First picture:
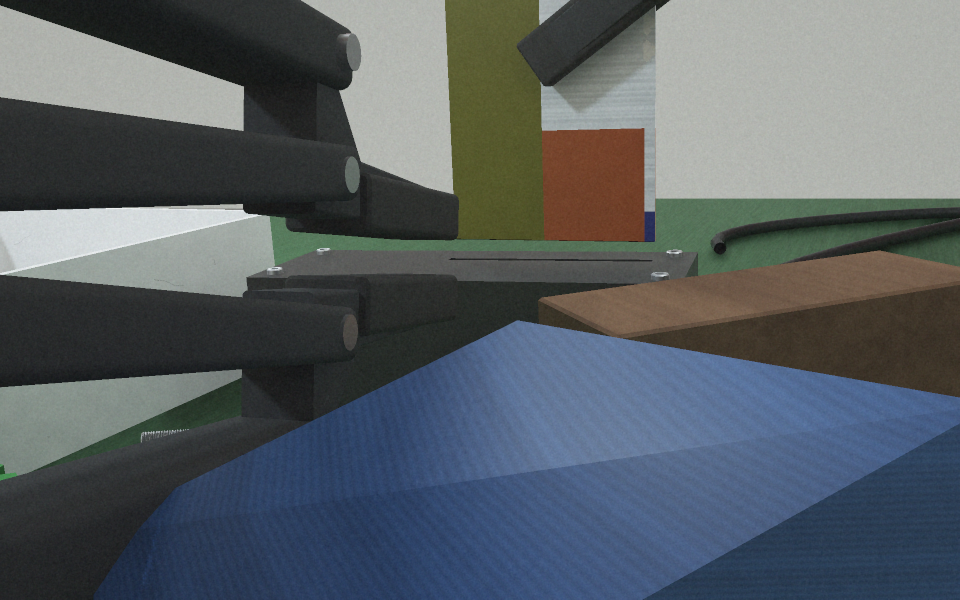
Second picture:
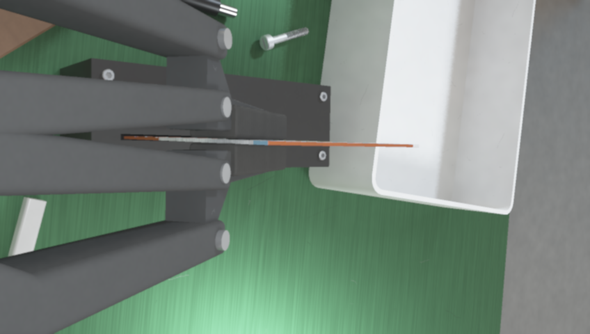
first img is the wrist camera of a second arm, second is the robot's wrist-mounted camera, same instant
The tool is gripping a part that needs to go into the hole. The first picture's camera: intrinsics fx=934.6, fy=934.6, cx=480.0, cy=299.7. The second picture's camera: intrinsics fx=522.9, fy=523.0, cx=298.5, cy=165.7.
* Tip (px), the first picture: [552, 240]
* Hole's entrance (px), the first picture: [547, 259]
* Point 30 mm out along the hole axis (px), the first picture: [543, 145]
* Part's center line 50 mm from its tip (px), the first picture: [547, 44]
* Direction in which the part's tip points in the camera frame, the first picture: [0.04, 0.97, 0.22]
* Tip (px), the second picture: [193, 139]
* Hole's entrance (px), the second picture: [190, 138]
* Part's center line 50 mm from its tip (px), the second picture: [270, 141]
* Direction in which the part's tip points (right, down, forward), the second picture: [-0.63, -0.06, 0.77]
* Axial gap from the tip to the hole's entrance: 5 mm
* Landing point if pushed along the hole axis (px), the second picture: [186, 139]
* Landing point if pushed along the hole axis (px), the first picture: [552, 259]
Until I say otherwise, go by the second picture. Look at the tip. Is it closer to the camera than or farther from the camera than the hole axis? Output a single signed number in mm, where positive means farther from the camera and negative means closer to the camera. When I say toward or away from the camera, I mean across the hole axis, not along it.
-1
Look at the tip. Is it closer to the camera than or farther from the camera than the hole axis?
Closer
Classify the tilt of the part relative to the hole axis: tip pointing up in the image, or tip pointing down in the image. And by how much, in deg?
Up, 1°
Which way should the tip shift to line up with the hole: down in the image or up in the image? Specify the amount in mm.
0 mm
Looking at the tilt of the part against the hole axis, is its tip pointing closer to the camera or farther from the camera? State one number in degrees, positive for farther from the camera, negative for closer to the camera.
+1
